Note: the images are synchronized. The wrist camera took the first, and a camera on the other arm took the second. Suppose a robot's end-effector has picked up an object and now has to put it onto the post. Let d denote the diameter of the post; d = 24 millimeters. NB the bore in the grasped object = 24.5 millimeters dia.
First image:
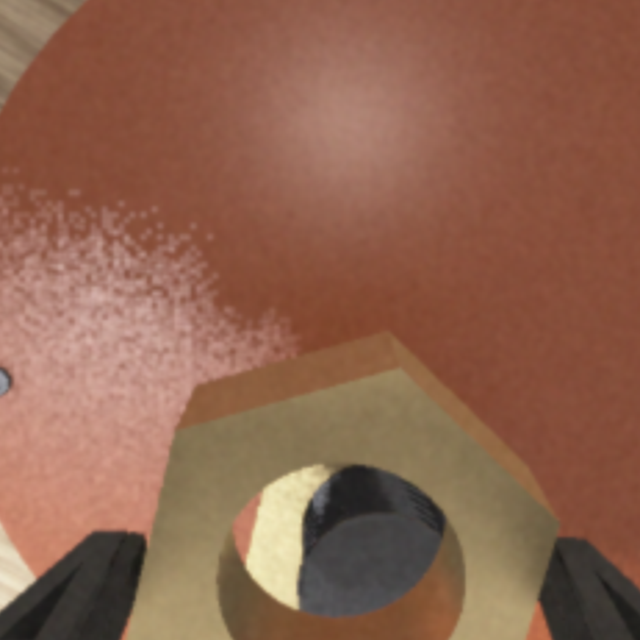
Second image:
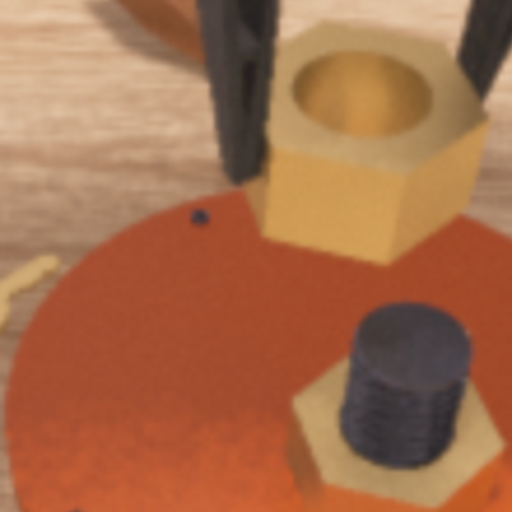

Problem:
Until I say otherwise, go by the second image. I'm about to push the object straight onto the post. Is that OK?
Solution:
Not yet. Move the object 17 mm to the right and 12 mm toward the viewer. Then guide it straight on.
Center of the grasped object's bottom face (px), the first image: [338, 516]
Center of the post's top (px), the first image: [381, 594]
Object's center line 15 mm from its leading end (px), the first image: [341, 564]
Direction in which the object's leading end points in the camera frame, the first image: [-0.03, -0.21, 0.98]
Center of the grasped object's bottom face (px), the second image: [347, 183]
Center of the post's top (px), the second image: [413, 341]
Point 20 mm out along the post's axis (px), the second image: [429, 267]
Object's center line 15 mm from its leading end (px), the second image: [358, 117]
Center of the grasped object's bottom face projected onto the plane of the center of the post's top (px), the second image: [333, 285]
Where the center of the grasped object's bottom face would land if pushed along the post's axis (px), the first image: [340, 454]

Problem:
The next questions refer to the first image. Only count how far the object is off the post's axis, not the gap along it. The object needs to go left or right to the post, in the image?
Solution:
Right

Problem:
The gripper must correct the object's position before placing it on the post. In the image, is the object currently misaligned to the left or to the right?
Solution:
To the left
